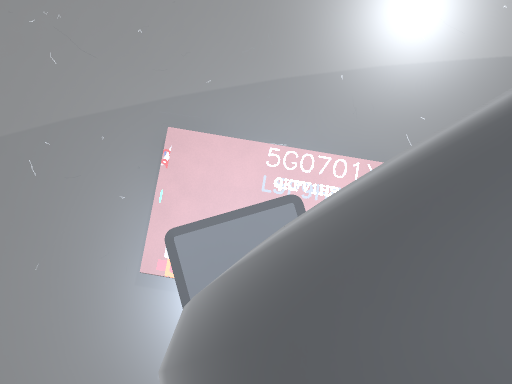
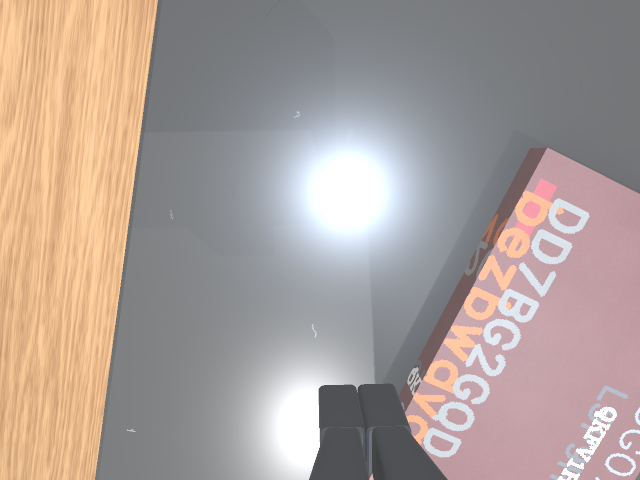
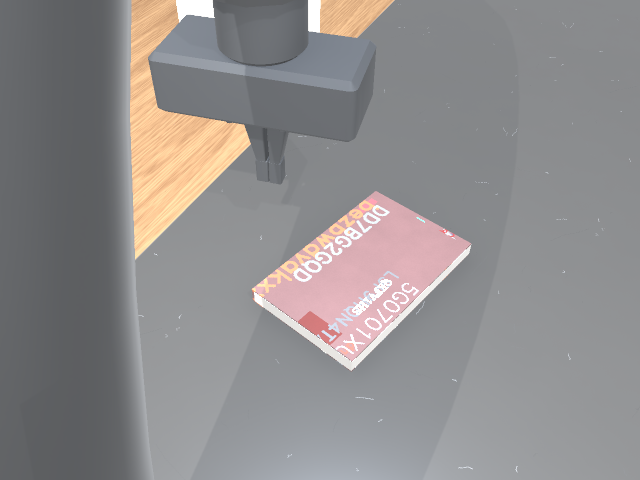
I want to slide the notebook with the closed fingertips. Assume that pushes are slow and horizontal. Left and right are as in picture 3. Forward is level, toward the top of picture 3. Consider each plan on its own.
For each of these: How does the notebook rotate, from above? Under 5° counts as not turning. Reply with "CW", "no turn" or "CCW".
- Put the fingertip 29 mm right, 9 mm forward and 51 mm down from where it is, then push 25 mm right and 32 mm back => no turn
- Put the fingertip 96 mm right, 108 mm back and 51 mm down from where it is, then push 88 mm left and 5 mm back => CW
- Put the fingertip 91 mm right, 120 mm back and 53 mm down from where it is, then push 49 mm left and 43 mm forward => CW
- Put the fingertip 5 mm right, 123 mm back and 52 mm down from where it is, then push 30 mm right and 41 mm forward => no turn
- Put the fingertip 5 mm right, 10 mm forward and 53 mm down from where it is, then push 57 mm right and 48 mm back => no turn
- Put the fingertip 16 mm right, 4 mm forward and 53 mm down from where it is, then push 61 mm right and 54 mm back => no turn
